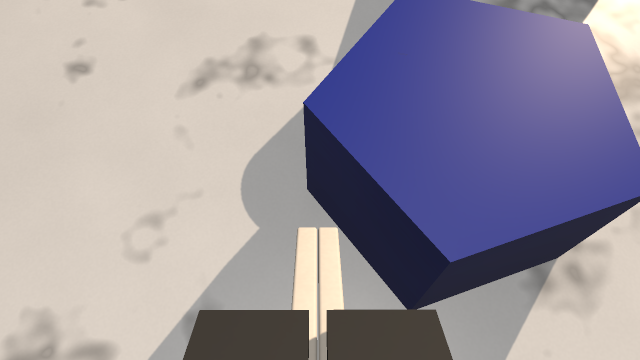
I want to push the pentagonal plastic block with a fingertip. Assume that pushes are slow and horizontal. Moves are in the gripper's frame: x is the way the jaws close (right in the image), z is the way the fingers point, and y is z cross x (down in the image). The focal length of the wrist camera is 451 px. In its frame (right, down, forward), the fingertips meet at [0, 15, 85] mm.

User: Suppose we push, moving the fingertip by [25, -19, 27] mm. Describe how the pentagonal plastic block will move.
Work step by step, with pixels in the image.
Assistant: The push goes from [317, 257] to [431, 114].
In the image, it goes mostly up.
The center of mass is at [453, 150]. Projected to the push's height, it's at [466, 124].
The push's line passes left of the center of mass.
Pushing up, left of the center of mass, turns it clockwise.
Answer: It slides, and turns clockwise by about 15° (seen from above).
